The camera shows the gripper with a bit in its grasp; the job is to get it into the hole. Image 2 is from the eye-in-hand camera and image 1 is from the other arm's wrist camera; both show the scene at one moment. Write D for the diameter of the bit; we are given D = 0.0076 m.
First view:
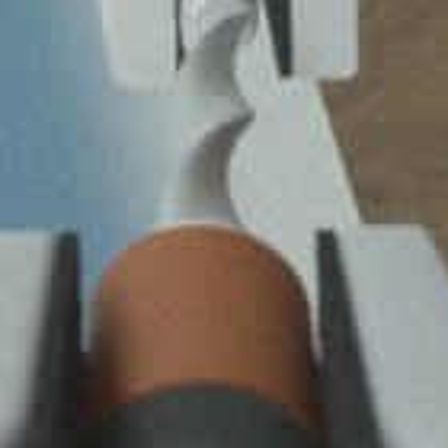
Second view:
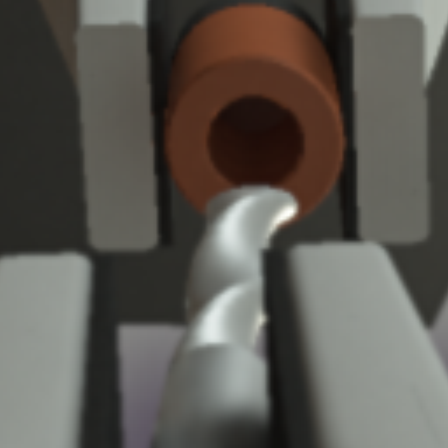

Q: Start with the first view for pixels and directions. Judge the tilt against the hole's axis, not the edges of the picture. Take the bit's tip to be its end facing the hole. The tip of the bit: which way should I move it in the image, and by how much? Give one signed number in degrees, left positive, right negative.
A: -4°

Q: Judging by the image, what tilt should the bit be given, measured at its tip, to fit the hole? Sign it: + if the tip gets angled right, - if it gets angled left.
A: 4°

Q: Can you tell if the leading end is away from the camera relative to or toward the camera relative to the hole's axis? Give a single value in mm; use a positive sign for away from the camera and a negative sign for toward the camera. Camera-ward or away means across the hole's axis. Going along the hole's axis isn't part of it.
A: 1.4

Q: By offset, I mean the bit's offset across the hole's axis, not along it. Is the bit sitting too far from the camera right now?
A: Yes

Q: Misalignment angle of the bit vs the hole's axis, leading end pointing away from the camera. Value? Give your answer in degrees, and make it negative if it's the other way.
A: 1
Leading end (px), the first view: [203, 239]
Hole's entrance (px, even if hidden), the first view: [199, 318]
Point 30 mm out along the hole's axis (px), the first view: [193, 108]
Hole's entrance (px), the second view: [254, 143]
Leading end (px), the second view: [251, 207]
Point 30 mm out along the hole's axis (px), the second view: [258, 274]
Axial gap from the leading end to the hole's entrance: 12.0 mm
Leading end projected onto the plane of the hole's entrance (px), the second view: [249, 159]
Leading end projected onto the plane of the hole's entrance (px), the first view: [206, 335]

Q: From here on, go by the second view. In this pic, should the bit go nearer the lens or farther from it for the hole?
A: Nearer

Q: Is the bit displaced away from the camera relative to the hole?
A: Yes
